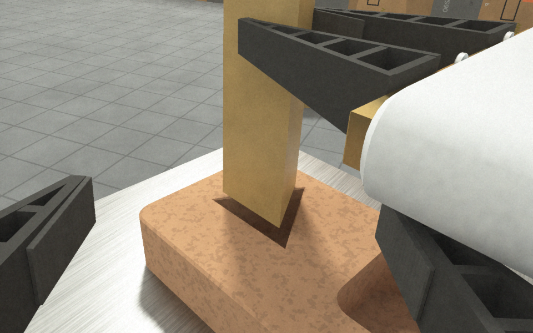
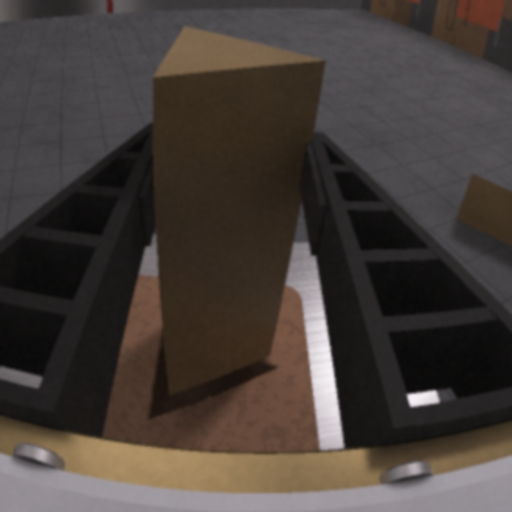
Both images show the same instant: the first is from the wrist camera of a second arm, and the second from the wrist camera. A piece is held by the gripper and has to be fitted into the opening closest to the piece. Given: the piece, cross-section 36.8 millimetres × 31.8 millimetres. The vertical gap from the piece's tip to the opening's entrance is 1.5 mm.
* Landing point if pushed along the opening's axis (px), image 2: (207, 354)
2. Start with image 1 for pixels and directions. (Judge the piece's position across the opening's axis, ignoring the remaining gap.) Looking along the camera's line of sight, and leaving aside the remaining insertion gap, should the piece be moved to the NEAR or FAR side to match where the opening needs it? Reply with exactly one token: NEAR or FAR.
NEAR
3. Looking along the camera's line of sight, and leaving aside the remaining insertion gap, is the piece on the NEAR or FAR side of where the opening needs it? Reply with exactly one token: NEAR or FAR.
FAR
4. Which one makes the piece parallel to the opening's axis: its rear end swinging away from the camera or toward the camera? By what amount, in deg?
Toward, 1°
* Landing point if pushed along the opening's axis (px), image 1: (265, 202)
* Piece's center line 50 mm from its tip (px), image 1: (272, 99)
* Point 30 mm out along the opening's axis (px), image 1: (270, 152)
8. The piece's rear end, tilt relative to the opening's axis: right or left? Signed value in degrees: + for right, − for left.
+1
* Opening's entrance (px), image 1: (267, 209)
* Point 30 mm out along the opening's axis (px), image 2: (194, 309)
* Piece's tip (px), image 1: (265, 200)
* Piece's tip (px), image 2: (207, 352)
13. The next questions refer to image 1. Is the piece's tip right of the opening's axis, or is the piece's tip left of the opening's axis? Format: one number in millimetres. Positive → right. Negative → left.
-1.1
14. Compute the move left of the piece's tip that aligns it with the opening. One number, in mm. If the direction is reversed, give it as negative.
-1.1
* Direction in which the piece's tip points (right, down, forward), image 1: [-0.06, 0.86, 0.50]
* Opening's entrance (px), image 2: (197, 364)
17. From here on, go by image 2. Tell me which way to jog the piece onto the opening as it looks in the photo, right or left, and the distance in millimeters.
Left, 3.5 millimeters
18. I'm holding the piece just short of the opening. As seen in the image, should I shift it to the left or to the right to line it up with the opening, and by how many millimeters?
To the left, 3.5 mm
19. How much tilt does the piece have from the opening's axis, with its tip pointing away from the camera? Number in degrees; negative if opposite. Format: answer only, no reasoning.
0
